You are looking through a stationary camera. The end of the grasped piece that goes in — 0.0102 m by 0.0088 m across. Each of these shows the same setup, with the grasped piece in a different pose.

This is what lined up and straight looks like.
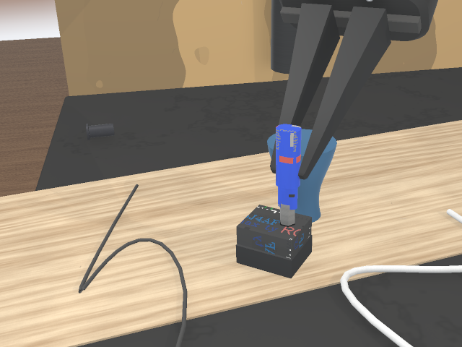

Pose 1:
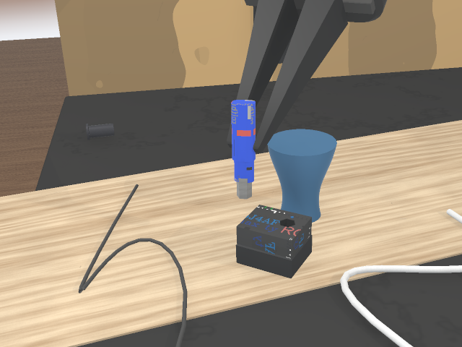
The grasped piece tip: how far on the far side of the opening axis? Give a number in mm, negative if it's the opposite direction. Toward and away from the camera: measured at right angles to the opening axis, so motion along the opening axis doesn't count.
18

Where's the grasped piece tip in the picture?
(244, 196)

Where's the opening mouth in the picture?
(287, 222)

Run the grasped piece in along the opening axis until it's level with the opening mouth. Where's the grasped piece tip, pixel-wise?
(244, 209)

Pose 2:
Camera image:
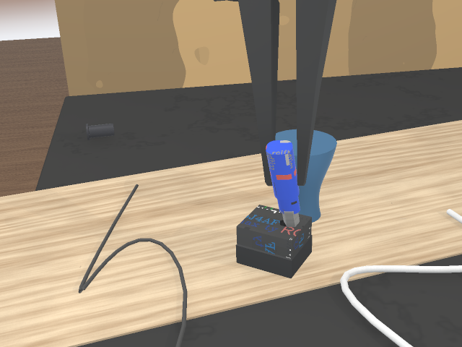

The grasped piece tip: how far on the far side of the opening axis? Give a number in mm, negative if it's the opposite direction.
-2

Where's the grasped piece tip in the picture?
(291, 221)

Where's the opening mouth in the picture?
(287, 222)

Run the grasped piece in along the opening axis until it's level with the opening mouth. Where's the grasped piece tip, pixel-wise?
(291, 224)

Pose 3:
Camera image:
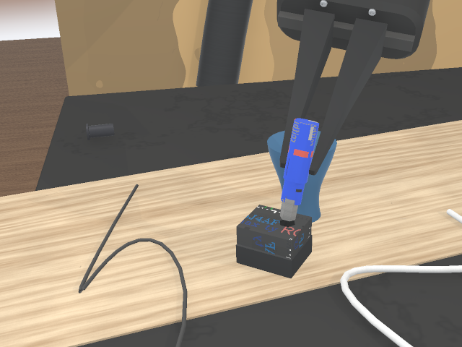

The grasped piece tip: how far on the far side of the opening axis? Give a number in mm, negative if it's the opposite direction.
0

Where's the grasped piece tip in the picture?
(287, 217)

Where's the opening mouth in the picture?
(287, 222)

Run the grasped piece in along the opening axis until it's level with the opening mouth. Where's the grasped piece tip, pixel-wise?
(287, 222)

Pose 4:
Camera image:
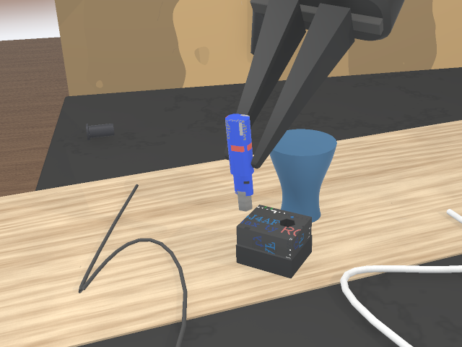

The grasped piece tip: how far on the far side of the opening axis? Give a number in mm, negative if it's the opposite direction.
14

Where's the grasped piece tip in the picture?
(245, 207)

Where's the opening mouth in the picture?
(287, 222)

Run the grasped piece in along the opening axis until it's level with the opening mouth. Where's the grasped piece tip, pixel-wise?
(245, 211)

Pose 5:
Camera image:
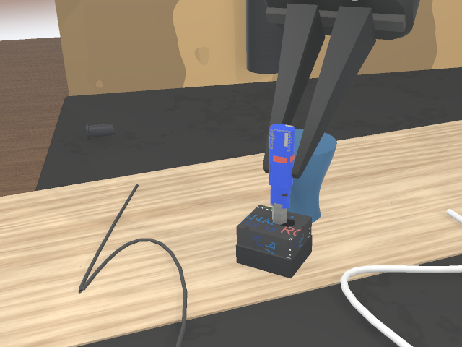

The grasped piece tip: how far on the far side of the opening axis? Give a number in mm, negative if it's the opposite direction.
2

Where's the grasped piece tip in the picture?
(279, 220)

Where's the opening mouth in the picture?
(287, 222)

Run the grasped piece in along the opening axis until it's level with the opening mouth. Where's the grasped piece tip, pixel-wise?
(279, 221)

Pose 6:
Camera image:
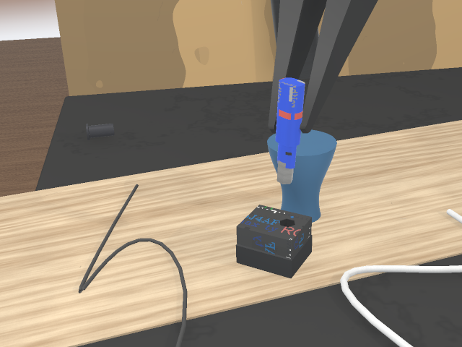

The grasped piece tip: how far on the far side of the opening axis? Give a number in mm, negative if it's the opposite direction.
0

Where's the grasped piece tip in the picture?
(284, 180)

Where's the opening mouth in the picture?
(287, 222)

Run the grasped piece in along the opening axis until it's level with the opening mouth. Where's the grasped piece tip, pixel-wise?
(284, 222)

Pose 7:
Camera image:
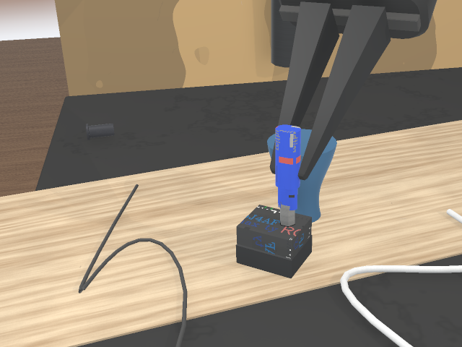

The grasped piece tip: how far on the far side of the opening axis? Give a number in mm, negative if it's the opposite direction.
0

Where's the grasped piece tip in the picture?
(287, 222)

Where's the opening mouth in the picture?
(287, 222)

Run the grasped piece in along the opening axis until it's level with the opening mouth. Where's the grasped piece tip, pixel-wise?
(287, 222)
